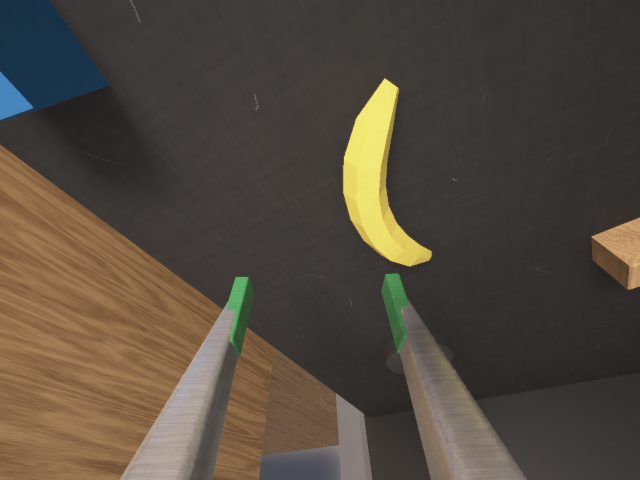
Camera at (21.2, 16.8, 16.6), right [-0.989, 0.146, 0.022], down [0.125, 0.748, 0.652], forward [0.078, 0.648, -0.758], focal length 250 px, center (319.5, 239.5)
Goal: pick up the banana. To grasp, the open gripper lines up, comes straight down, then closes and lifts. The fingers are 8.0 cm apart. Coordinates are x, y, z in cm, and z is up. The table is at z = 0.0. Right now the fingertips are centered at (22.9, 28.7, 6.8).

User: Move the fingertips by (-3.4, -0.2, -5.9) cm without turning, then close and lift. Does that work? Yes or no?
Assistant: Yes

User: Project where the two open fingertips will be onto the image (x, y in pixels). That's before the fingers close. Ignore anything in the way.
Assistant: (308, 218) and (411, 216)

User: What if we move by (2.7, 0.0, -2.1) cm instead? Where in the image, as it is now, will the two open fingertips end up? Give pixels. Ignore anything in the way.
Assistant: (219, 265) and (337, 263)

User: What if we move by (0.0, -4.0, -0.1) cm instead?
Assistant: (226, 233) and (383, 230)

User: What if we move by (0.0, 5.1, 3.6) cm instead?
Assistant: (267, 381) and (393, 378)

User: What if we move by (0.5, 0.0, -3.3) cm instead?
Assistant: (253, 249) and (365, 247)

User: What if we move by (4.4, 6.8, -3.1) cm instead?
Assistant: (235, 311) and (325, 309)

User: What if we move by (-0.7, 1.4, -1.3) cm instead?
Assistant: (272, 281) and (389, 279)

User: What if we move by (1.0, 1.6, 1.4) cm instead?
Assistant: (240, 321) and (370, 318)

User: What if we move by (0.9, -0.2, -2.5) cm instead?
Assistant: (244, 256) and (361, 254)
